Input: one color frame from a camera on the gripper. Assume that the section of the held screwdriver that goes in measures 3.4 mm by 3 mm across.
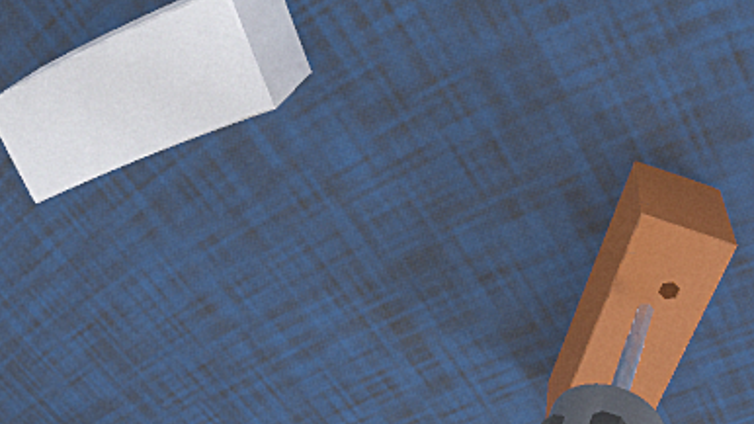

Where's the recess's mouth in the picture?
[669, 291]

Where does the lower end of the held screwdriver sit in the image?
[645, 309]

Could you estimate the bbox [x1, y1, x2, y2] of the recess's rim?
[658, 282, 679, 299]

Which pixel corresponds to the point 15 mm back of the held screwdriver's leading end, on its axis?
[629, 357]

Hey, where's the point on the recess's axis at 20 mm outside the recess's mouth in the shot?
[677, 349]

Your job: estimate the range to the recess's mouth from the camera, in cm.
16.5 cm

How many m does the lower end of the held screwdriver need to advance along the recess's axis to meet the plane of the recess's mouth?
0.0031 m

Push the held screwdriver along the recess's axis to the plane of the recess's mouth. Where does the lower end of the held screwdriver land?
[644, 300]

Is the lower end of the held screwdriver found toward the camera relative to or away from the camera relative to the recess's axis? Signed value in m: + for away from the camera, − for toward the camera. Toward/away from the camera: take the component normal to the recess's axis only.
0.0016

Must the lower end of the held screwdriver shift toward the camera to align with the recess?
yes

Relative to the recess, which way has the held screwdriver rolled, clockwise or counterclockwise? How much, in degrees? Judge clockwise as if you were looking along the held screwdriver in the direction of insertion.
Hard to tell from this view: somewhere between 5° clockwise and 26° counterclockwise. I'd look again from closer, or from another side.

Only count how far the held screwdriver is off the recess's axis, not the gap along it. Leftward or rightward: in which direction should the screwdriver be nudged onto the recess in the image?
Rightward

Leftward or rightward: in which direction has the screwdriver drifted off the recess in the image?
Leftward

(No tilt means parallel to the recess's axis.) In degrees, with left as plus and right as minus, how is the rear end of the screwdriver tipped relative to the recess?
+14°

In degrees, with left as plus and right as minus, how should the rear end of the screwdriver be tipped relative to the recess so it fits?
-14°

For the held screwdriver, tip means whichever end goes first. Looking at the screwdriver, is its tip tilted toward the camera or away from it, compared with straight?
toward

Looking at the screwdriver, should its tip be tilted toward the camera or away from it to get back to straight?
away

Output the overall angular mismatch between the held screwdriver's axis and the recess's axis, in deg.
14
